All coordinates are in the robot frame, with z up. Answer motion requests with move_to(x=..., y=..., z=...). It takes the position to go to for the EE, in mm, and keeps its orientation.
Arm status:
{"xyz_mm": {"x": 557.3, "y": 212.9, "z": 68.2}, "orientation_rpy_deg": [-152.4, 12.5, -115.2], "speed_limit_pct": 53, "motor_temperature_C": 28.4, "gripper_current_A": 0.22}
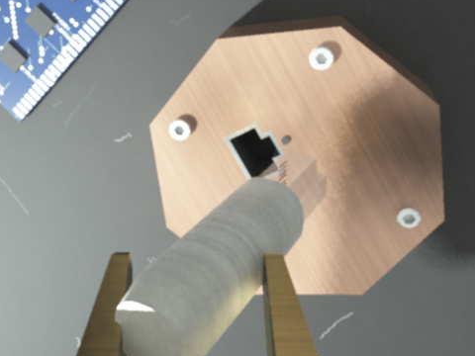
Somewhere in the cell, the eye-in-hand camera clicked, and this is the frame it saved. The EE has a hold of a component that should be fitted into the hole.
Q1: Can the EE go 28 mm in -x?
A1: move_to(x=529.3, y=212.9, z=68.2)
